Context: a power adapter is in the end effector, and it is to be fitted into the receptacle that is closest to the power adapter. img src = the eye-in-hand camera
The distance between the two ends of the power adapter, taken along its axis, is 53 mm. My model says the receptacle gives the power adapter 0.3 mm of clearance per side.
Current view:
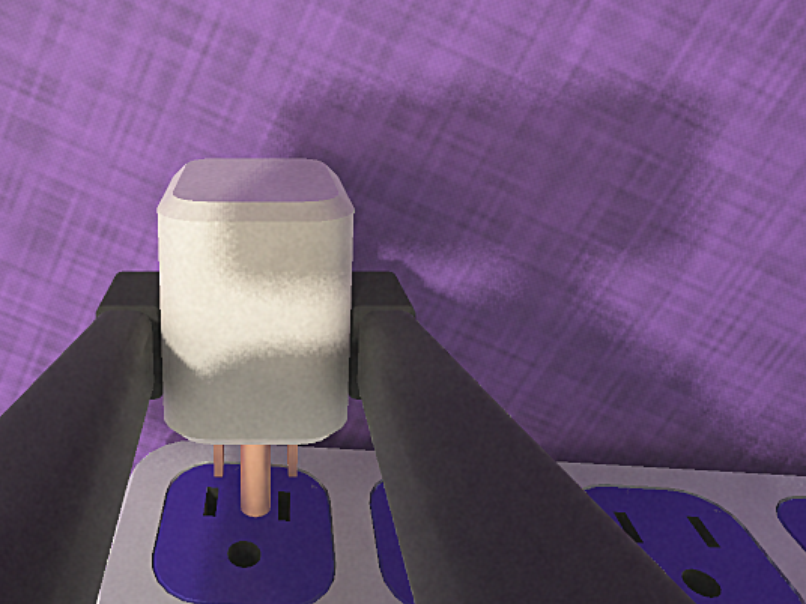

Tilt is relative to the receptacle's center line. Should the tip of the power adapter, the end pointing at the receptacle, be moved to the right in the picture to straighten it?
No

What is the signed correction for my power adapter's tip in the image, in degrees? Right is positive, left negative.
-2°

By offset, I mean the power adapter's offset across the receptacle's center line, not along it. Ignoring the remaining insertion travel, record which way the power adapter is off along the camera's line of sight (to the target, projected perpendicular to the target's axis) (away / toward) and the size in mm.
Away, 2.8 mm

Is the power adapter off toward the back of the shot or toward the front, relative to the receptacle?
Toward the back

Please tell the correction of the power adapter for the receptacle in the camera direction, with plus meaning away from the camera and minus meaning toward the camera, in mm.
-2.8 mm

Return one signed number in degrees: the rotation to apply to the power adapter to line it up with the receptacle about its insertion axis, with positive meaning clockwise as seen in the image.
2

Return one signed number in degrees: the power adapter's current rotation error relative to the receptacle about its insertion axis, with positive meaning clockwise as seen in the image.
-2

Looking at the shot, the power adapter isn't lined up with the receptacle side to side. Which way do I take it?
Left

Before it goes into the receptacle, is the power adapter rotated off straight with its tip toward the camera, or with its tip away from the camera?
It's rotated with its tip toward the camera.

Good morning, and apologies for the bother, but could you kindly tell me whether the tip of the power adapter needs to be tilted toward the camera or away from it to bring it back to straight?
Away
